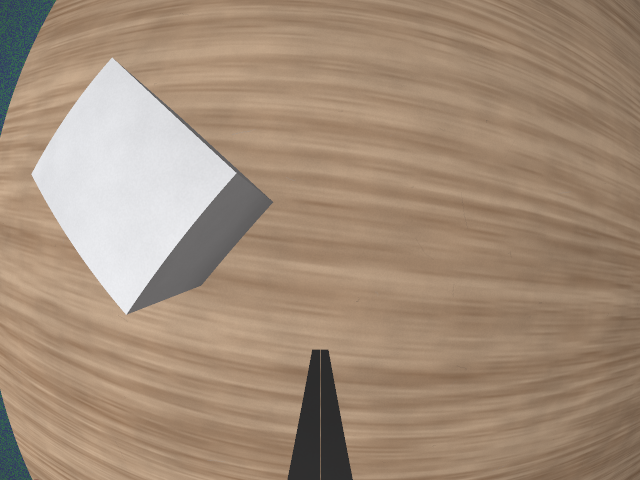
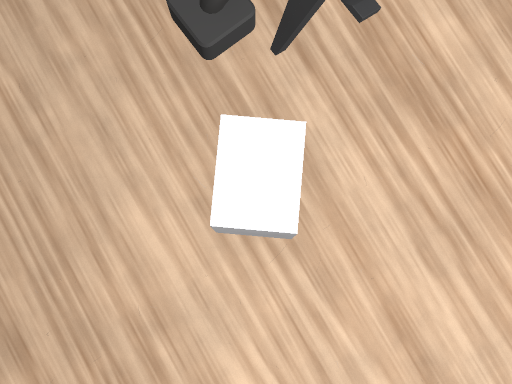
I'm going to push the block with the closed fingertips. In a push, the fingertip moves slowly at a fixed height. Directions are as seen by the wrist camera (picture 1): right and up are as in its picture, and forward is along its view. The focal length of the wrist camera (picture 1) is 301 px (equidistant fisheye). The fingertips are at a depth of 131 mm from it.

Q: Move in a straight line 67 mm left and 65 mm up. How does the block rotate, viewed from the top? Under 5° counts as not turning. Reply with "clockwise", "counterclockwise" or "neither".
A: neither

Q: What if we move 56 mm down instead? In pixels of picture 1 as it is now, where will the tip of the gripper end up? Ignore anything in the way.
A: (320, 450)

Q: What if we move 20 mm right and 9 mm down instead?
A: (362, 373)

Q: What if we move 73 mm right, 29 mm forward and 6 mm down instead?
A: (445, 340)

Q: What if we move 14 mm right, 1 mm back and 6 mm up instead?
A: (351, 344)

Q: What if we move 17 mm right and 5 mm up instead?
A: (358, 346)

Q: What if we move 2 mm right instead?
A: (324, 356)

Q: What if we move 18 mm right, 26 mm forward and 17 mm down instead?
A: (351, 366)
